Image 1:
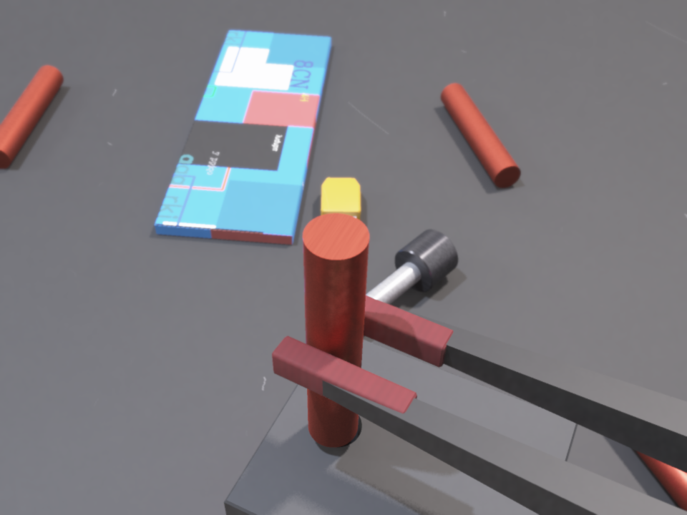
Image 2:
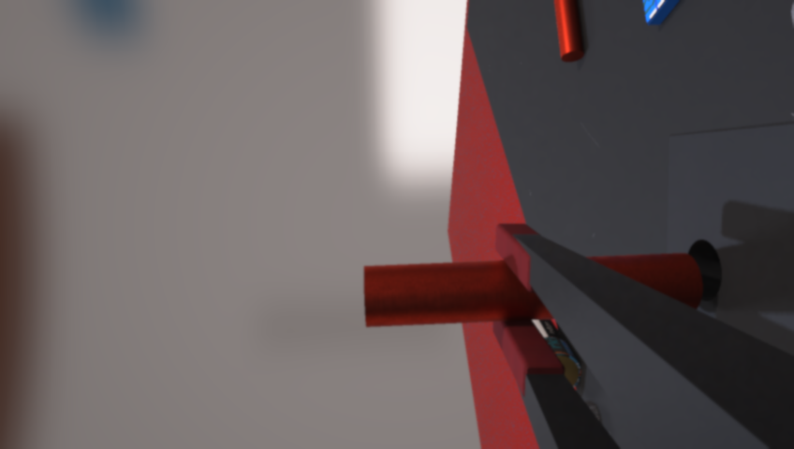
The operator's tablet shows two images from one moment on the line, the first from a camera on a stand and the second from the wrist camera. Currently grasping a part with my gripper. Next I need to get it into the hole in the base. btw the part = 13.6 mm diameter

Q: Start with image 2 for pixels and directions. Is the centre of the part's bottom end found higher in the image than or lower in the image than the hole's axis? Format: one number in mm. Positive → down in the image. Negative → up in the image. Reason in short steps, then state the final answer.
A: Tip at (685, 282), hole at (703, 270)
Gap along the axis ≈ 4.0 mm
Pushed straight in, it lands at (702, 282)
Its miss has a component of 12.1 px down in the image
Scale that way ≈ 4.44 px/mm
Offset = 12.1 / 4.44 = 2.7 mm
So: 2.7
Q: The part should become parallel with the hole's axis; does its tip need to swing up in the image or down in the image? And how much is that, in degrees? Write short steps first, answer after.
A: Tip at (685, 282)
50 mm back along its center line: (465, 292)
If it were straight, that would be at (465, 291)
The difference has a component of 1.1 px down in the image
At about 4.49 px/mm, that's 1.1 / 4.49 = 0.2 mm
Its rear end leans asin(0.2 / 50) = 0° that way
So: 0°
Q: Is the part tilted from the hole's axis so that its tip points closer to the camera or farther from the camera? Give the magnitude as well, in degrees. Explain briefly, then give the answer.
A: Tip at (685, 282)
50 mm back along its center line: (465, 292)
If it were straight, that would be at (465, 291)
The difference has a component of 0.1 px farther from the camera
At about 0.65 px/mm, that's 0.1 / 0.65 = 0.2 mm
Its rear end leans asin(0.2 / 50) = 0° that way
So: 0°
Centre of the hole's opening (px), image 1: (337, 425)
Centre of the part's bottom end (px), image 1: (332, 425)
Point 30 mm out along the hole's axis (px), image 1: (338, 360)
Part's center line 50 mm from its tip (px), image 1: (334, 307)
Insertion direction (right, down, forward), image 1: [-0.02, 0.70, 0.72]
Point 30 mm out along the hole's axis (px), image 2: (571, 274)
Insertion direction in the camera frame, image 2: [1.00, -0.03, 0.03]
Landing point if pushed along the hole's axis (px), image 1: (332, 433)
